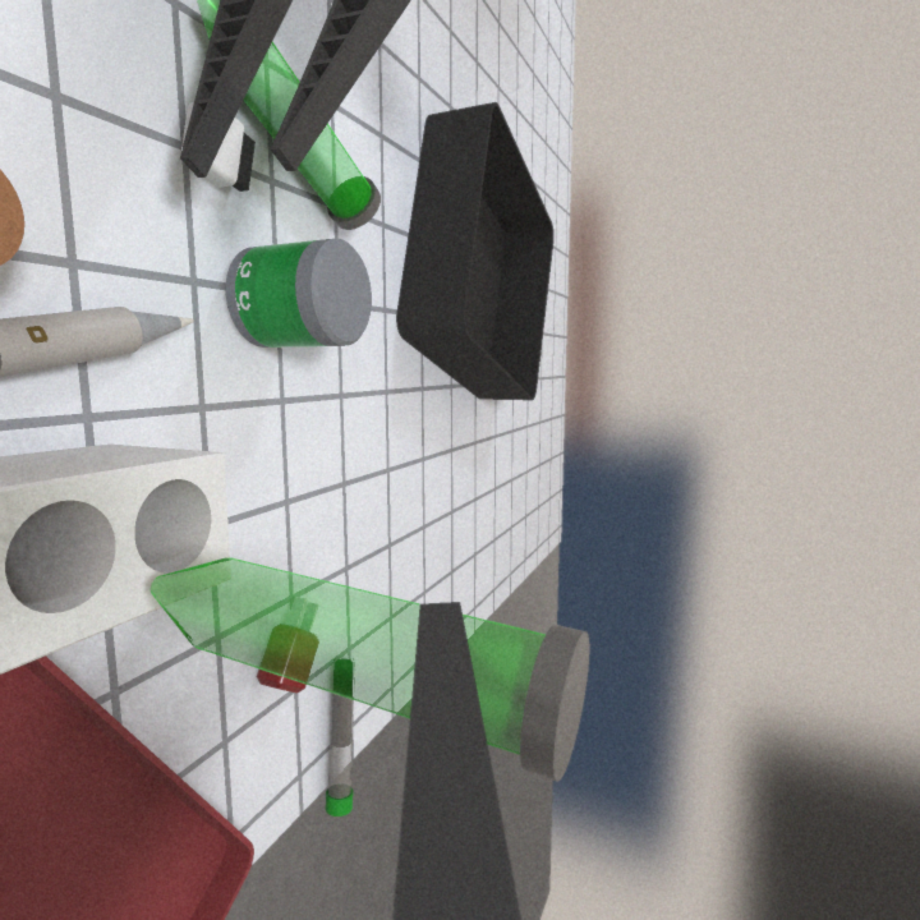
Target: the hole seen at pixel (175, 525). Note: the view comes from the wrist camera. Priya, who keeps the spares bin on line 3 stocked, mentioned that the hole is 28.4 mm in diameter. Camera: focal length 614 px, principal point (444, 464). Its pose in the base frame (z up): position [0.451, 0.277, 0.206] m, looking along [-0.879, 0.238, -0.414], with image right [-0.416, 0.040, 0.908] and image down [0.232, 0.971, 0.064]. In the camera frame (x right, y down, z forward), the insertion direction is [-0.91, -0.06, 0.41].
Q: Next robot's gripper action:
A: Swing the gripped tube's tail end 3.3 degrees toward the top of the picture, pivoting on its tip. Shift the gripped tube 17.7 mm toward the top of the picture and 7.4 mm further from the camera. Then guide it straight in.
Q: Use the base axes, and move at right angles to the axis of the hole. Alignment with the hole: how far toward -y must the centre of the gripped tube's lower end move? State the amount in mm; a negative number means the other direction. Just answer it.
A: 11.9
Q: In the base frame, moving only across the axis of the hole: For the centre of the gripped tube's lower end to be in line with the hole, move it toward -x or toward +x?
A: -x
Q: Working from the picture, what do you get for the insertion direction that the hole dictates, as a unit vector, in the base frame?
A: [0.00, 0.00, -1.00]
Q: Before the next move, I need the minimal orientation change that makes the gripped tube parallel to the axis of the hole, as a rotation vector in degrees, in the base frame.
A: [4, 0, 0]
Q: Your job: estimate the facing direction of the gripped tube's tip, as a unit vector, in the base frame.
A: [0.00, -0.06, -1.00]
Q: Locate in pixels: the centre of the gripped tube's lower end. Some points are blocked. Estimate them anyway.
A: (159, 586)
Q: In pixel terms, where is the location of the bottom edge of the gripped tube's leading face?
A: (156, 597)
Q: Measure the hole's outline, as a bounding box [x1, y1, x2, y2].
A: [134, 479, 211, 572]
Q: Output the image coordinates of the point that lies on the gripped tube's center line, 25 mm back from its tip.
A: (227, 605)
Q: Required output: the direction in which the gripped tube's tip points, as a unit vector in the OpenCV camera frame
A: [-0.91, -0.13, 0.40]
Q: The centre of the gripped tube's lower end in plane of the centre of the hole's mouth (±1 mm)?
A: No
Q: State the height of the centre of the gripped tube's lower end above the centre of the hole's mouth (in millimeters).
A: 8.1
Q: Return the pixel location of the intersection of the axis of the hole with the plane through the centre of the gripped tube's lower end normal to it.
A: (195, 528)
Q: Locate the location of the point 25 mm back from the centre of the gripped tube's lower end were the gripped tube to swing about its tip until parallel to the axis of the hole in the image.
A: (227, 600)
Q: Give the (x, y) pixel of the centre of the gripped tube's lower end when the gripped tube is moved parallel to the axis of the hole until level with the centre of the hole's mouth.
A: (139, 582)
